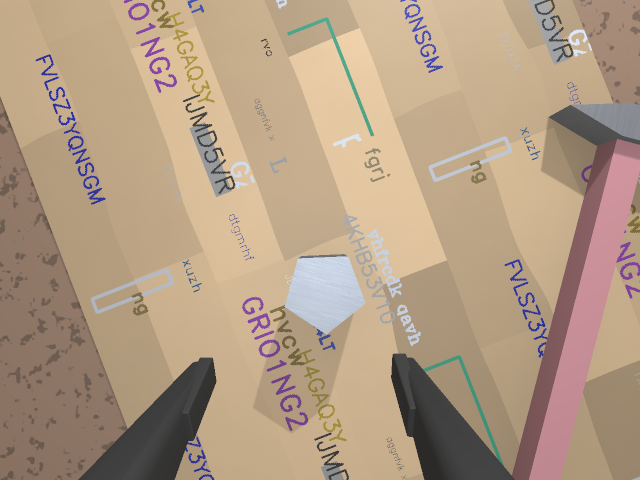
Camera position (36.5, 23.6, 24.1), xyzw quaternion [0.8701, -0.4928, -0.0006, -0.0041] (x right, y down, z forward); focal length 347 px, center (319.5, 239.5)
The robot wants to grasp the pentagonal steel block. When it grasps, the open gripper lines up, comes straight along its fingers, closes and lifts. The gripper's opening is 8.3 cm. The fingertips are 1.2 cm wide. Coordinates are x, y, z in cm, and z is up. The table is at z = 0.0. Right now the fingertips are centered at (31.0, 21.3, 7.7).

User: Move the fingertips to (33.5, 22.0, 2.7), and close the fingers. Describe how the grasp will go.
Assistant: It's held firmly, and lifts cleanly.

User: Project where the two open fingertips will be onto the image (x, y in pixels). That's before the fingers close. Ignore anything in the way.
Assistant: (250, 299) and (385, 296)

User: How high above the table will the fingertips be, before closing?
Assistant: 2.7 cm

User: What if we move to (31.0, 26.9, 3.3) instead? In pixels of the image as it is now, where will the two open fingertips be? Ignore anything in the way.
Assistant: (158, 294) and (296, 291)

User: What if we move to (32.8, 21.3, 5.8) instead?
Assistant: (244, 326) and (401, 323)
